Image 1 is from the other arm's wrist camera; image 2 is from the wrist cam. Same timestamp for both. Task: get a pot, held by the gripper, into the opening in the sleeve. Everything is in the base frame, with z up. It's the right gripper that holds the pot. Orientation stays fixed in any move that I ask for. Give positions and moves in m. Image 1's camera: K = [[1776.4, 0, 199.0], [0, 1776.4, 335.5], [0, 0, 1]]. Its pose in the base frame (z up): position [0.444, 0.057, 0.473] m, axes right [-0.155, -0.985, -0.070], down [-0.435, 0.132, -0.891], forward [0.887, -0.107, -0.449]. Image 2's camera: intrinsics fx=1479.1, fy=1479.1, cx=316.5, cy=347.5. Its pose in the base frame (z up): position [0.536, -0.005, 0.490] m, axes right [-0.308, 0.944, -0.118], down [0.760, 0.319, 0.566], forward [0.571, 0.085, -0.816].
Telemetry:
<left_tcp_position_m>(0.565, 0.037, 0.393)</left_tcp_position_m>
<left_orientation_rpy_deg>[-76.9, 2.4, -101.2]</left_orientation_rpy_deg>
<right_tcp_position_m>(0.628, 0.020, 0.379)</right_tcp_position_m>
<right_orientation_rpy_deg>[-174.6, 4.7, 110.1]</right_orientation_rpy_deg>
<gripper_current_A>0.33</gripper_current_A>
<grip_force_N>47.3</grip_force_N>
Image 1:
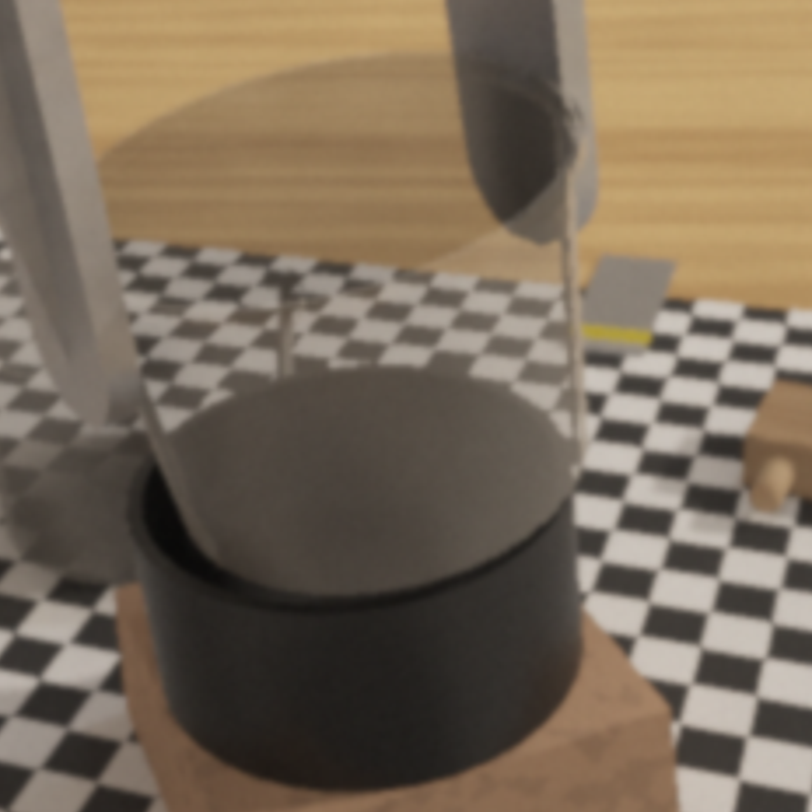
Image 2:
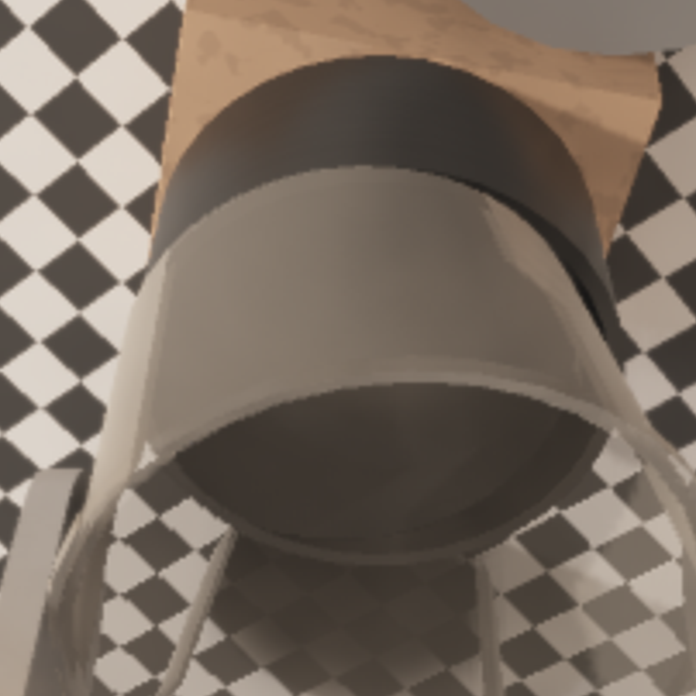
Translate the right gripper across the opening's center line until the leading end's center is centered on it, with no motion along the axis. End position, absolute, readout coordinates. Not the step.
(0.632, 0.024, 0.379)
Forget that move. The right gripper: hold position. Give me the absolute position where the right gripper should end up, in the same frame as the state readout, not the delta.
(0.628, 0.020, 0.379)
